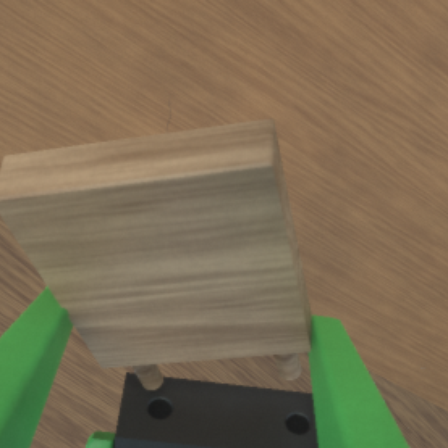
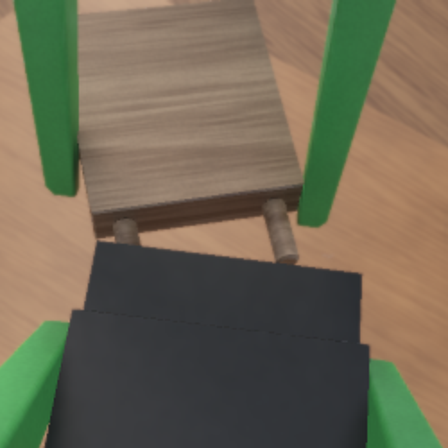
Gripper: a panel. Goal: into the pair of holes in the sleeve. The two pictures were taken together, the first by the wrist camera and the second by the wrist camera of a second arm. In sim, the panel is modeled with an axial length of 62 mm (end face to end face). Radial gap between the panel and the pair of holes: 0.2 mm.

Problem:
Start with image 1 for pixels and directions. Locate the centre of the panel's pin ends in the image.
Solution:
(220, 377)
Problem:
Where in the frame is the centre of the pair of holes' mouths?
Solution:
(229, 415)
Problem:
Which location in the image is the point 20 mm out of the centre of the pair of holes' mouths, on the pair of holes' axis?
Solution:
(240, 360)
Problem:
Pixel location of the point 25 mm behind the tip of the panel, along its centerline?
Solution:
(192, 308)
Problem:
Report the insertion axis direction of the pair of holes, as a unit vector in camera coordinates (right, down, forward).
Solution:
[-0.12, 0.57, 0.81]
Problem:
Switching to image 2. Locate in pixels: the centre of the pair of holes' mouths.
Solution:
(227, 283)
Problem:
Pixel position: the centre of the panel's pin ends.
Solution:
(213, 274)
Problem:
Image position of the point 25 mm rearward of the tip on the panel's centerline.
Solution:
(188, 167)
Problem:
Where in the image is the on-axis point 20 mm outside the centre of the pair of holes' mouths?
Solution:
(237, 197)
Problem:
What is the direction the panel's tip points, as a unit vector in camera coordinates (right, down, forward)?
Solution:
[0.21, 0.93, -0.29]
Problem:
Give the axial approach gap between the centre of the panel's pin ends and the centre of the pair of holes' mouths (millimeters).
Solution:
5.6
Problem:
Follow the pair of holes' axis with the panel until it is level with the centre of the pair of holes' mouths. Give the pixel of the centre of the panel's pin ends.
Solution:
(210, 298)
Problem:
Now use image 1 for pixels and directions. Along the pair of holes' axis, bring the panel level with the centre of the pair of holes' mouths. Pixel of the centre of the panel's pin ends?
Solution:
(218, 391)
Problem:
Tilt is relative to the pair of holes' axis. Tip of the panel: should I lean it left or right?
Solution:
Left.
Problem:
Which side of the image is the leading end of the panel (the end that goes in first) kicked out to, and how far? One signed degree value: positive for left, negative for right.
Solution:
-18°
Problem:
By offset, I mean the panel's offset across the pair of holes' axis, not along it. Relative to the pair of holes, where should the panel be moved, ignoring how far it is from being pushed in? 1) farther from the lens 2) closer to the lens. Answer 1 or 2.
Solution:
2
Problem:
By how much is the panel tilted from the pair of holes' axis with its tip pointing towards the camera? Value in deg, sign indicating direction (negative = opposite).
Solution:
-7
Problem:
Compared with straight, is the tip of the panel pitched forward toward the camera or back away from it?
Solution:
The tip is pitched back away from the camera.
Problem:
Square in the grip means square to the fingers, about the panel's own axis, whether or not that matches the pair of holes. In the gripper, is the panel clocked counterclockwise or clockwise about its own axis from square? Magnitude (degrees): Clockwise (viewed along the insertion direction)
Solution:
1° counterclockwise
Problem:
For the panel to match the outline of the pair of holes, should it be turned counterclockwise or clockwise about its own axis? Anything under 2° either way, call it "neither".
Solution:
neither
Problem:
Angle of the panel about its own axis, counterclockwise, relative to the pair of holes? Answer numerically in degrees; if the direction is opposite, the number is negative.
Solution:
1
